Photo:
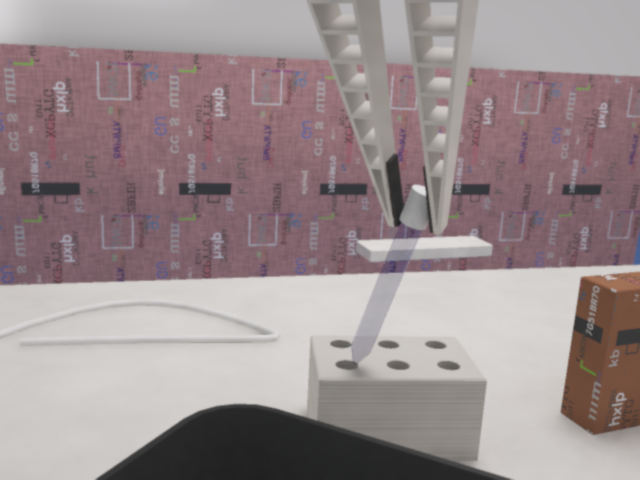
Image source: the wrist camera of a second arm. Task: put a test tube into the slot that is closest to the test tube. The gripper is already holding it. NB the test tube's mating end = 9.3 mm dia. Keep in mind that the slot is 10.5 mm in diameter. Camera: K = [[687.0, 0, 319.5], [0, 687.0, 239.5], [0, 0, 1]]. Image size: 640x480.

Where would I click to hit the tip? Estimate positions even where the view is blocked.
(354, 363)

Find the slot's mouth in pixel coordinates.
(347, 364)

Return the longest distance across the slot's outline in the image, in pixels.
23

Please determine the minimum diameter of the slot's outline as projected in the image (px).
10

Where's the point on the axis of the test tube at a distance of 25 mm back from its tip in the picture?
(373, 316)

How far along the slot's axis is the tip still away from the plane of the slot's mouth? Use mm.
1.8 mm

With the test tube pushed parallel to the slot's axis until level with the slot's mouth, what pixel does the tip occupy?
(354, 366)

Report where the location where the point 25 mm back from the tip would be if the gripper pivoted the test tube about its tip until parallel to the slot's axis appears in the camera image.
(358, 310)

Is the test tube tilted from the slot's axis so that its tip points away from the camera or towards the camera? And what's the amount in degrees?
9° away

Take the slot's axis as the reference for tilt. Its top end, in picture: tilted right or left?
right

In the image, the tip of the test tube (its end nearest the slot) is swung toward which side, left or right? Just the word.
left
